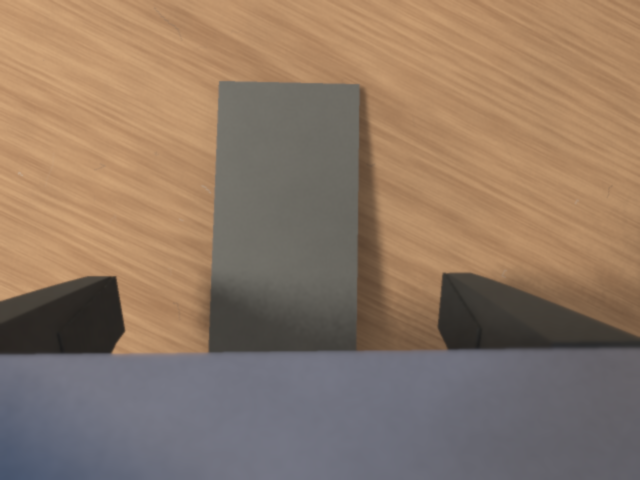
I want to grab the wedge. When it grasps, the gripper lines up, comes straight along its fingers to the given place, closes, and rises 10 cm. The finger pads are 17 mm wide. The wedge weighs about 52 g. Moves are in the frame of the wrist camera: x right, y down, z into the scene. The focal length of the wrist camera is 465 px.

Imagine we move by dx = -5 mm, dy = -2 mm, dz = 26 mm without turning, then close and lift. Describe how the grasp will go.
It's held firmly, and lifts cleanly.

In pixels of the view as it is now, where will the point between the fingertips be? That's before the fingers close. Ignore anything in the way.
(272, 284)

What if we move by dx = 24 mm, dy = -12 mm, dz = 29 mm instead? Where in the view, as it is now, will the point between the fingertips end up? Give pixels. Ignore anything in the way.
(358, 253)
